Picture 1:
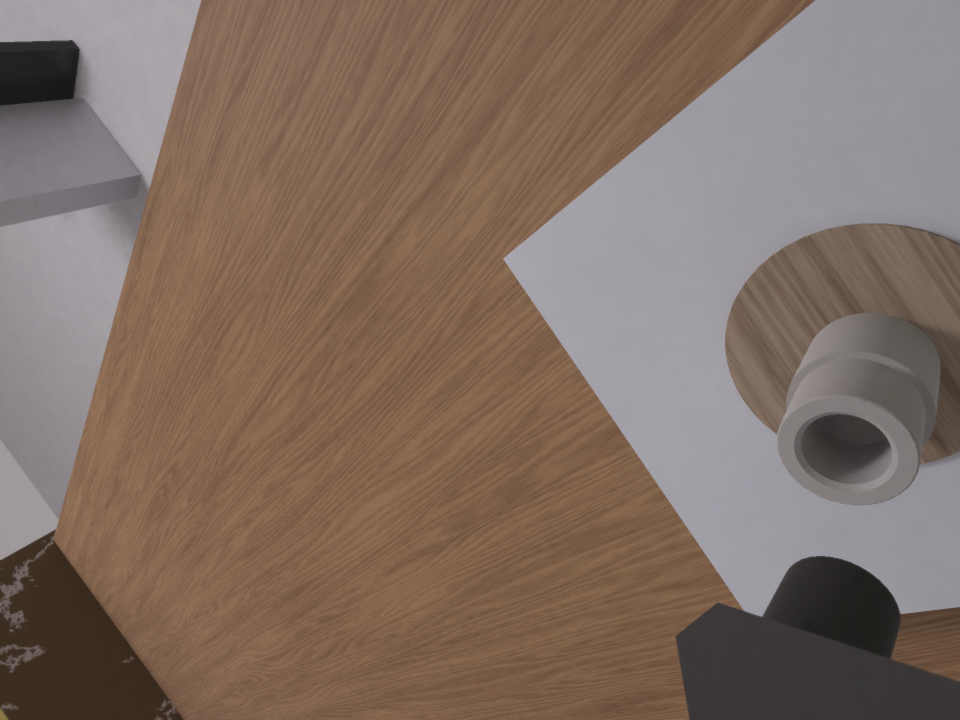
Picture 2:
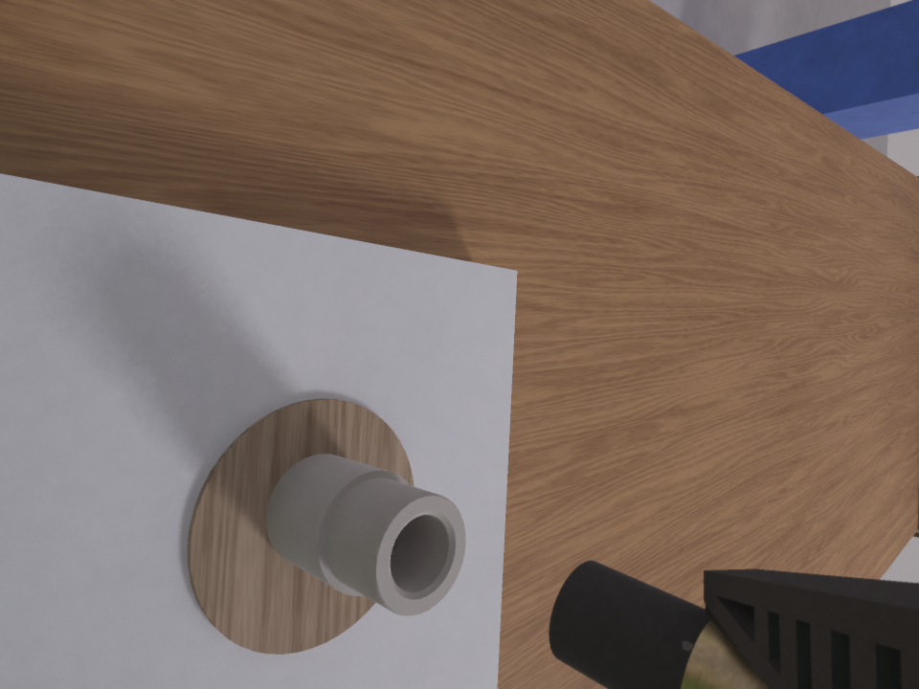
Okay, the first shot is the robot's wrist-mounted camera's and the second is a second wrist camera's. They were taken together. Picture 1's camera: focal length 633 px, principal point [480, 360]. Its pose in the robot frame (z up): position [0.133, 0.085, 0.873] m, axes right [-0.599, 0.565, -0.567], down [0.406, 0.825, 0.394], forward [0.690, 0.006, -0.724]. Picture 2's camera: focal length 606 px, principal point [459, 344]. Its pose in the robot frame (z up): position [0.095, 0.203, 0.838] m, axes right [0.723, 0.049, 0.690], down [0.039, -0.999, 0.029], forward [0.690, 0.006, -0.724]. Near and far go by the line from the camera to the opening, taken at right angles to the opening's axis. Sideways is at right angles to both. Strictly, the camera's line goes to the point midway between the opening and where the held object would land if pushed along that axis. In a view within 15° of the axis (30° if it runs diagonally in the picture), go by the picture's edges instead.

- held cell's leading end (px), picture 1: [839, 601]
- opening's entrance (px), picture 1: [843, 452]
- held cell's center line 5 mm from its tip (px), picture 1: [831, 618]
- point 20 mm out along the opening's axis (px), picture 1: [829, 499]
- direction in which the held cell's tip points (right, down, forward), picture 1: [0.64, -0.33, 0.69]
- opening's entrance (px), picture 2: [424, 554]
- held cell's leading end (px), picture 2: [577, 609]
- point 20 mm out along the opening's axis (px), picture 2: [482, 580]
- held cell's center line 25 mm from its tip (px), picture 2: [713, 678]
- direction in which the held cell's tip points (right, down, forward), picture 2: [-0.71, -0.13, 0.69]
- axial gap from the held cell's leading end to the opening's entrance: 47.7 mm
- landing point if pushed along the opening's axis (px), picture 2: [412, 540]
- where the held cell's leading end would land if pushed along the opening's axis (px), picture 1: [871, 462]
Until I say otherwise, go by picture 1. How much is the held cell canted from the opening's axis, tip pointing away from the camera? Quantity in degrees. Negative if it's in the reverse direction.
3
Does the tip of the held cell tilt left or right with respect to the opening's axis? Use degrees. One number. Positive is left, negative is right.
-5
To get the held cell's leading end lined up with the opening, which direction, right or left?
left
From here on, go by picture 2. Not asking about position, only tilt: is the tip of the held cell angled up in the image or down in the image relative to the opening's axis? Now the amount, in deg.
up, 4 deg
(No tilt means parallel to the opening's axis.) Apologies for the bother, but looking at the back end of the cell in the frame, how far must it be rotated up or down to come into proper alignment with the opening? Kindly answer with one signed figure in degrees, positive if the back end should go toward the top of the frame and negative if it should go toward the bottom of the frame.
+4°
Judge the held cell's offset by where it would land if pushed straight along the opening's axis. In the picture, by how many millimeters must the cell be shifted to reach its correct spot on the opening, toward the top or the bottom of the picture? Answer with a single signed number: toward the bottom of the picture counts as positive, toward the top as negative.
+1.9 mm
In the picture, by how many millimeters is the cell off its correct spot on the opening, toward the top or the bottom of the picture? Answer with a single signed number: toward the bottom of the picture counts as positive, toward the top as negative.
-1.9 mm
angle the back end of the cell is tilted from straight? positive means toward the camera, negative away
-4°
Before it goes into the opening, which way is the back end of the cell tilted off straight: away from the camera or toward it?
The back end is tilted 4° away from the camera.
